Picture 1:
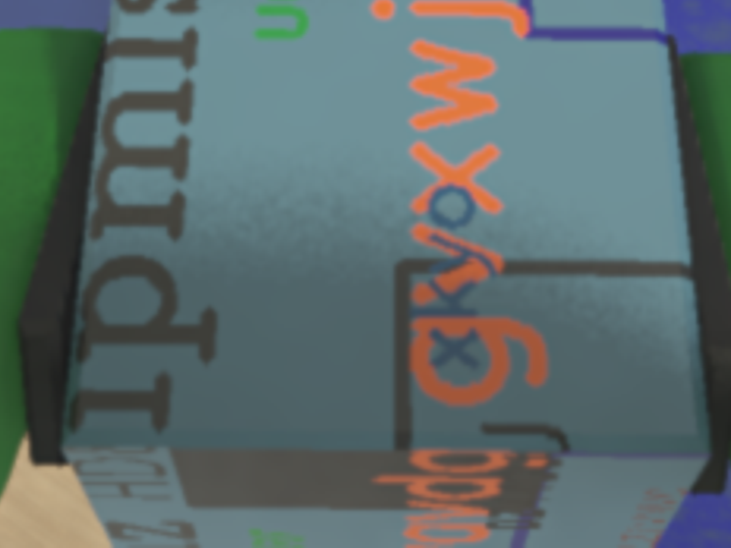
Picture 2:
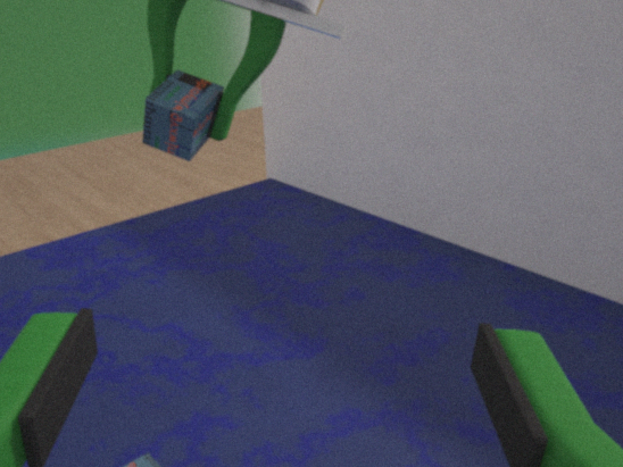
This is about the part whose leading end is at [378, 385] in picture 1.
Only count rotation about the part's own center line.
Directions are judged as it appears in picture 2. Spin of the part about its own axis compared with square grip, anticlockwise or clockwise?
clockwise
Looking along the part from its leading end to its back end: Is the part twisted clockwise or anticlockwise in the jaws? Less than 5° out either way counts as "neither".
neither
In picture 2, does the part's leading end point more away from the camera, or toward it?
toward
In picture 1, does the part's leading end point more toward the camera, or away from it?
away
